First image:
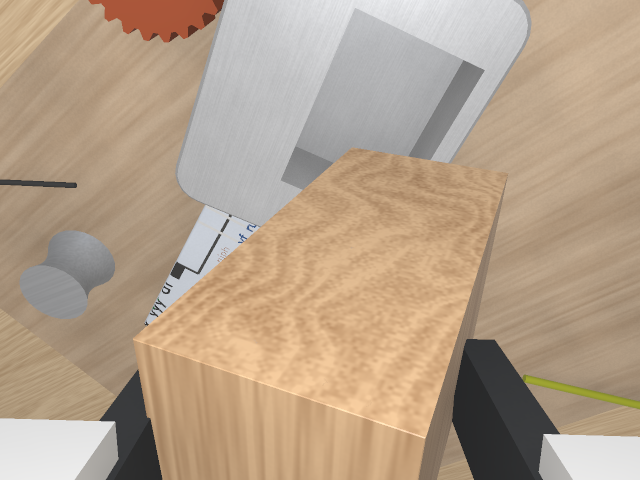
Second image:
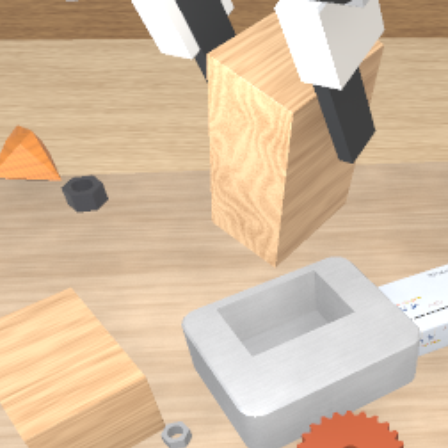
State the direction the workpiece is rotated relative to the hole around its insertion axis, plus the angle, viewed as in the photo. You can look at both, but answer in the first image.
counterclockwise, 22.5°

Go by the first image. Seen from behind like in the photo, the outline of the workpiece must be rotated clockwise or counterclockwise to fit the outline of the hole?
clockwise

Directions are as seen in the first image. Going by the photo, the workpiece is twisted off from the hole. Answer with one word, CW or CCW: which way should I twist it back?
CW

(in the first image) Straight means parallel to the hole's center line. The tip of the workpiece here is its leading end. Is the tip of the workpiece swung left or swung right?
It's swung right.

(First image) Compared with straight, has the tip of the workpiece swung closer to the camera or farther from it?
farther

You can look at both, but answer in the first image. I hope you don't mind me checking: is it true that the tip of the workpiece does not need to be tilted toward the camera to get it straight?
No

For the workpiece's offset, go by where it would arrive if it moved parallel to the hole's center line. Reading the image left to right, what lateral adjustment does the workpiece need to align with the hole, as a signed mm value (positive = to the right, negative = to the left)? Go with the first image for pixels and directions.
-12 mm

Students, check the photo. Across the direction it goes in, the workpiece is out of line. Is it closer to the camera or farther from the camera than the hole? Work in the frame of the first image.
Farther

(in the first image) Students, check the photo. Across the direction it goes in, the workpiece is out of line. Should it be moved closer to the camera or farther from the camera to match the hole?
Closer
